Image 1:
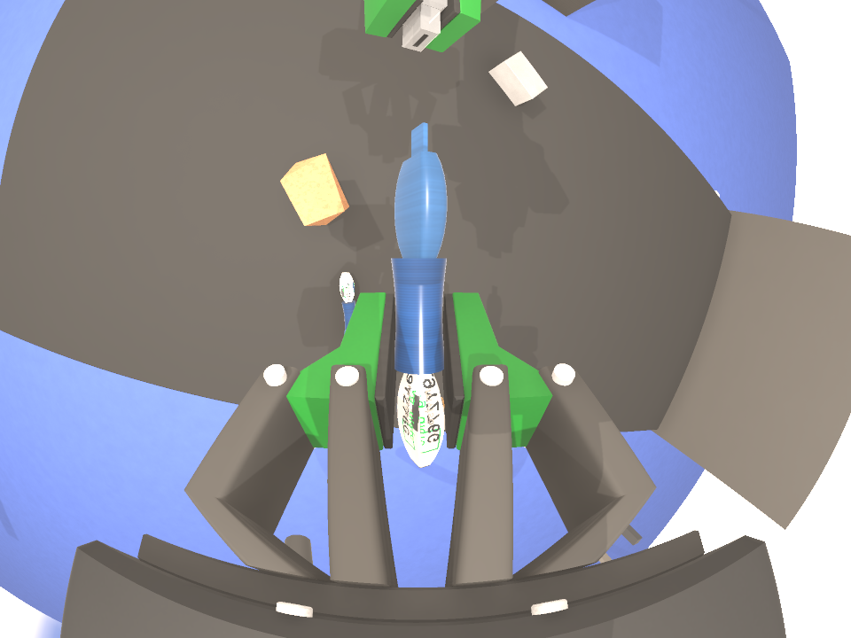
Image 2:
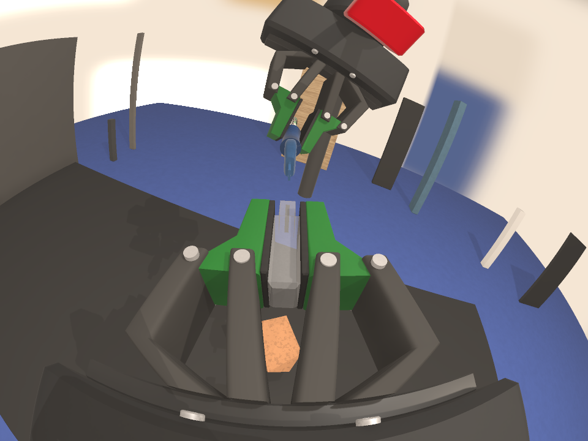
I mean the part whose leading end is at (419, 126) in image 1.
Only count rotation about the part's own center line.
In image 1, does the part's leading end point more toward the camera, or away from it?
away
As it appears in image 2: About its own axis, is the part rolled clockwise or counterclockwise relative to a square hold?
counterclockwise
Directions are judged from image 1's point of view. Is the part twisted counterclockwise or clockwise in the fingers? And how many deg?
27° clockwise
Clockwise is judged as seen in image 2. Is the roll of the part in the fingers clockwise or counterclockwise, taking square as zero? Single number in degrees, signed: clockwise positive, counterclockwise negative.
-27
